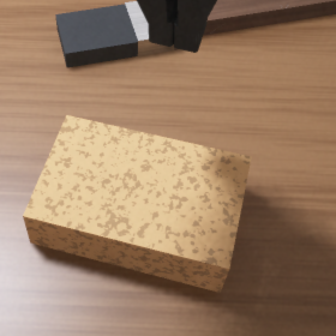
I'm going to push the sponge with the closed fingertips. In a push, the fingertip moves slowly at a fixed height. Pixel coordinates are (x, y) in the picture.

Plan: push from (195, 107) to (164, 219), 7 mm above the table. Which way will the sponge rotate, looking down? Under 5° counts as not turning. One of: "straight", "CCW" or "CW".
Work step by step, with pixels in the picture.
In the picture, it goes mostly down.
The center of mass is at (140, 200). Projected to the push's height, it's at (139, 206).
The push's line passes right of the center of mass.
Pushing down, right of the center of mass, turns it clockwise.
Answer: CW
